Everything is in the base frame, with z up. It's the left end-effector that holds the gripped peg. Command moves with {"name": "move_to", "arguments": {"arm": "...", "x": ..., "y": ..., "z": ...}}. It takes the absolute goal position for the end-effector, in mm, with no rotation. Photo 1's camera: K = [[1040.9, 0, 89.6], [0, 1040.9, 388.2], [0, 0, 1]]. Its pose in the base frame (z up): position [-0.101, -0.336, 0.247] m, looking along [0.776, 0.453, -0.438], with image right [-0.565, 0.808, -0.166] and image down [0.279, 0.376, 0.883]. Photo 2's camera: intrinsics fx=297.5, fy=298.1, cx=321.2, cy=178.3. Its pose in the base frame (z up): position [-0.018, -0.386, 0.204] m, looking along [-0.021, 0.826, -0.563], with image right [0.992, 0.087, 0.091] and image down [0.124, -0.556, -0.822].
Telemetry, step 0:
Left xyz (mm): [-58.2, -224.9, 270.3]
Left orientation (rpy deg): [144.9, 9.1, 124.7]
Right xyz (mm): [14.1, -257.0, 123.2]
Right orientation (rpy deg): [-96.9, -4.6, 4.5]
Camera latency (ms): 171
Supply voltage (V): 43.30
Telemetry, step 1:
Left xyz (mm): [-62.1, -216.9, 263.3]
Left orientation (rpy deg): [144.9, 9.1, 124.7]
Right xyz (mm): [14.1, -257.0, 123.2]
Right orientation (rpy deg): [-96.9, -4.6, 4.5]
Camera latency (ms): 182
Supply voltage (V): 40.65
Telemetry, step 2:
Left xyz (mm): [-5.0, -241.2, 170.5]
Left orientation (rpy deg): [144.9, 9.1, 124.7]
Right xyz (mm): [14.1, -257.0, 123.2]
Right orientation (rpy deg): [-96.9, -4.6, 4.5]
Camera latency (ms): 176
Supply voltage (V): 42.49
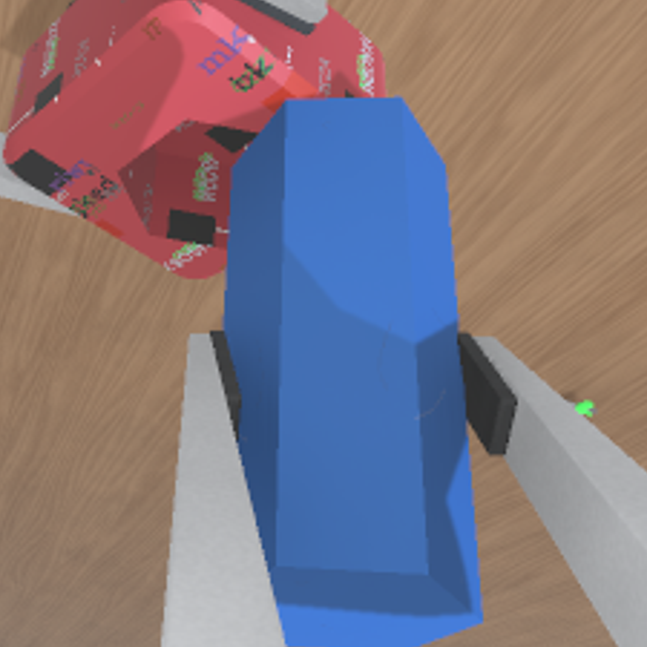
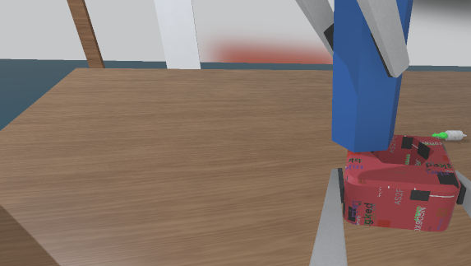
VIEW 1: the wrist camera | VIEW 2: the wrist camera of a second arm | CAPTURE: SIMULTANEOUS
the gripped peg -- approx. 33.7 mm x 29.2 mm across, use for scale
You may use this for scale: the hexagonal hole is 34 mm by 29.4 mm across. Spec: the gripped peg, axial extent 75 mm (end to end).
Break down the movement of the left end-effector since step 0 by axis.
[53.2, -16.3, -99.8]
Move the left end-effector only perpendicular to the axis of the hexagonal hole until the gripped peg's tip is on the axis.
{"name": "move_to", "arguments": {"arm": "left", "x": 12.7, "y": -251.7, "z": 172.2}}
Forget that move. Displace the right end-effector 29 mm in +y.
{"name": "move_to", "arguments": {"arm": "right", "x": 14.1, "y": -228.0, "z": 123.2}}
